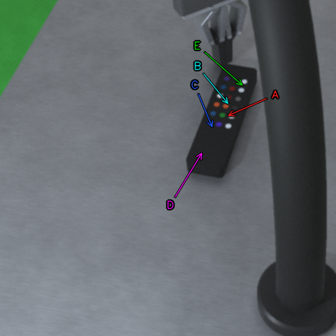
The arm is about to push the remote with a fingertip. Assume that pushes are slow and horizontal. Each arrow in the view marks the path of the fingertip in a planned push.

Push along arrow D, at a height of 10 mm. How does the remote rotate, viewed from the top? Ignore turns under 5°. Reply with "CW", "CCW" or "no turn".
no turn
